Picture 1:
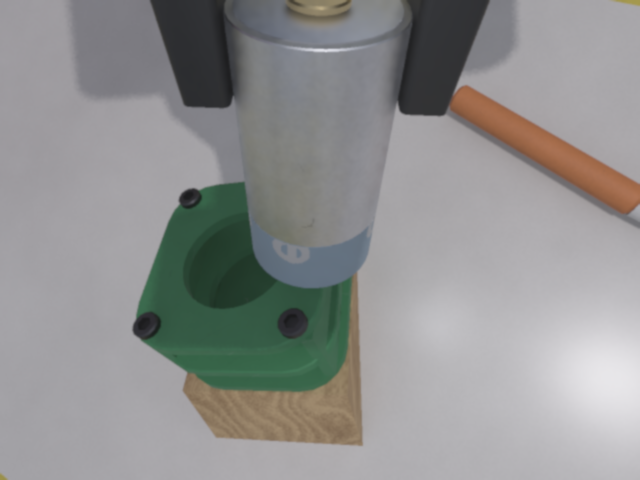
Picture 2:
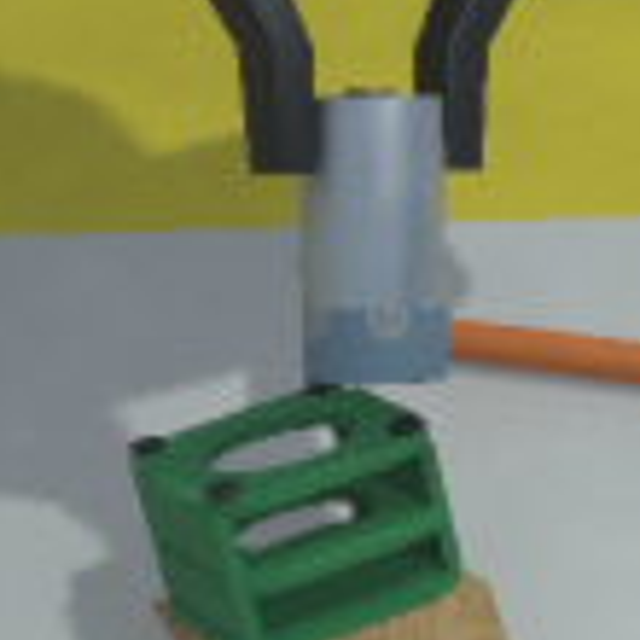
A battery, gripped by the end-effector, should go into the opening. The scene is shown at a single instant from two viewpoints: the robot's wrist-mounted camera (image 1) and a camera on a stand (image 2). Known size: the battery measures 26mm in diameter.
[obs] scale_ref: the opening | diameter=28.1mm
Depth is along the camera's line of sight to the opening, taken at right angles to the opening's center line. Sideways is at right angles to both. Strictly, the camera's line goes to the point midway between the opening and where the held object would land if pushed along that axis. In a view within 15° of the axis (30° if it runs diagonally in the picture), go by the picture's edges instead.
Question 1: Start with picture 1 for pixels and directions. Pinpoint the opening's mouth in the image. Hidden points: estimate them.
[235, 257]

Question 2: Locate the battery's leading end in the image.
[311, 241]

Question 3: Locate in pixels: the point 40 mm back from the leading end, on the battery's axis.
[316, 72]

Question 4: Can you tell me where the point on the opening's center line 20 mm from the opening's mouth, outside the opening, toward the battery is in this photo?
[197, 205]

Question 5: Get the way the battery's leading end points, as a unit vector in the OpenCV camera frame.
[-0.04, 0.65, 0.76]

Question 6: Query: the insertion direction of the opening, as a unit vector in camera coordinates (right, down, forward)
[0.24, 0.57, 0.79]

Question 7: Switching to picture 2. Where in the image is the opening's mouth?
[279, 441]

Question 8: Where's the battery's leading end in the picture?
[376, 379]

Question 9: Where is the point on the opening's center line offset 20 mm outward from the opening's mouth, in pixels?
[252, 335]

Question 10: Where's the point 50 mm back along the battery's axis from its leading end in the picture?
[369, 96]

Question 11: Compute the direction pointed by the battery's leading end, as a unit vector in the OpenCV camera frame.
[0.01, 0.98, 0.21]

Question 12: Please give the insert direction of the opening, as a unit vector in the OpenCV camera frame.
[0.20, 0.89, 0.41]

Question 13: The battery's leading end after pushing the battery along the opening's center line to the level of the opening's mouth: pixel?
[382, 405]

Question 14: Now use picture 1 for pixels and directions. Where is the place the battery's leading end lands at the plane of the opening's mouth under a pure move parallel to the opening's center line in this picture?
[316, 252]

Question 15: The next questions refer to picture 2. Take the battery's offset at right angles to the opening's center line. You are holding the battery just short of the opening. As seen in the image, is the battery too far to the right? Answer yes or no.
Yes

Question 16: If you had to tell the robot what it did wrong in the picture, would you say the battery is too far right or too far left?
I'd say it's too far right.

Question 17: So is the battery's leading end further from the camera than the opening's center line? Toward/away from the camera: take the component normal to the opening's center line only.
Yes

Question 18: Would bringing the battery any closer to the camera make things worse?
No

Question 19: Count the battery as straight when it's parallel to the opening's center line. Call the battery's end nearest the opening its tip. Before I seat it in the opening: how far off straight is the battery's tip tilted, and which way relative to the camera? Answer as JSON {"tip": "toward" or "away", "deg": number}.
{"tip": "toward", "deg": 11}
